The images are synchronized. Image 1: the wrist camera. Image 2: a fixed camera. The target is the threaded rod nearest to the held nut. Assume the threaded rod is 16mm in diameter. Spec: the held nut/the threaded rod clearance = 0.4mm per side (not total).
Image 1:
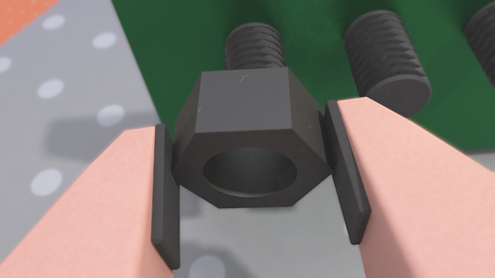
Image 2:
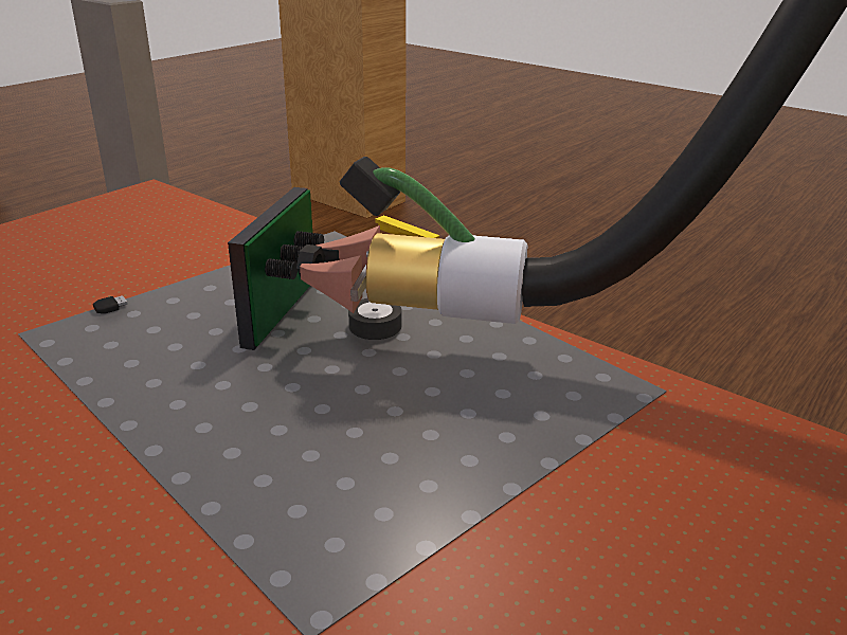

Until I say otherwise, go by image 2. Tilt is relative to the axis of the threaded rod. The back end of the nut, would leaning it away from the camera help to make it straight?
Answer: Yes
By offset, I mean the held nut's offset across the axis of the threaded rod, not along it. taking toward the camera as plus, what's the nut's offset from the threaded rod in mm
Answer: +6 mm
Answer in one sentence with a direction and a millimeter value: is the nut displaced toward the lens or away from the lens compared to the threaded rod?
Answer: It is displaced 6 mm toward the lens.
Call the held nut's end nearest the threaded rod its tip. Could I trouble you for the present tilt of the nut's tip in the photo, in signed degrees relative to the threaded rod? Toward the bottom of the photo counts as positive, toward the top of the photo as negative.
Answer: -2°
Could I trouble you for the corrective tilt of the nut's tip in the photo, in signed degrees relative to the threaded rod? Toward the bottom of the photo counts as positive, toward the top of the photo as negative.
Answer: +2°
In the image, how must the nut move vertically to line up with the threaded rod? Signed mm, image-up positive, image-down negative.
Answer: -9 mm
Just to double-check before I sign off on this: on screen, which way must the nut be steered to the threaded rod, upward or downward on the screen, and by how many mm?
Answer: Downward, 9 mm
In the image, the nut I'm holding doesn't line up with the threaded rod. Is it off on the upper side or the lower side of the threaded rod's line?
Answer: upper
